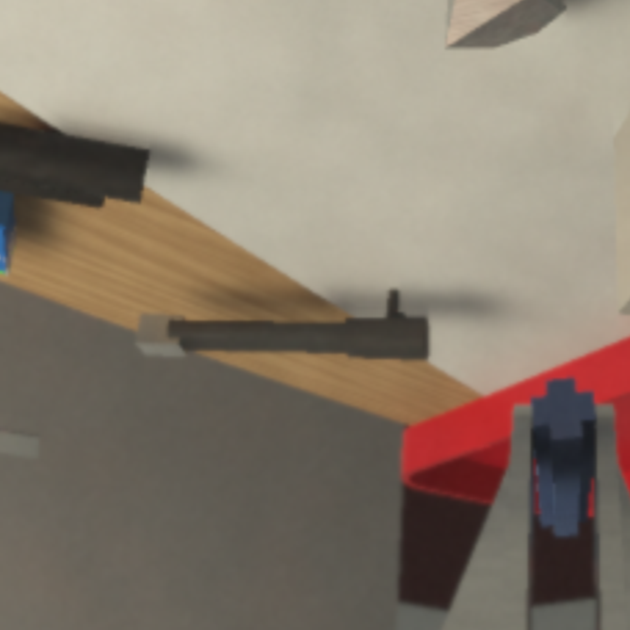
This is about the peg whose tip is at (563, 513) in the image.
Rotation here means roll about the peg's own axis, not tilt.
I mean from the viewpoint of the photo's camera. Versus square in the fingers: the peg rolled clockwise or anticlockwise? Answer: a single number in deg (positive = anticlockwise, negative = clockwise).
6.4
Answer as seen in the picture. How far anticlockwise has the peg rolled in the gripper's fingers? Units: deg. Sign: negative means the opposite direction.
6.4
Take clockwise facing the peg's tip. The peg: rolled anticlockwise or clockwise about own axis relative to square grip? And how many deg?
Clockwise, 6.4°
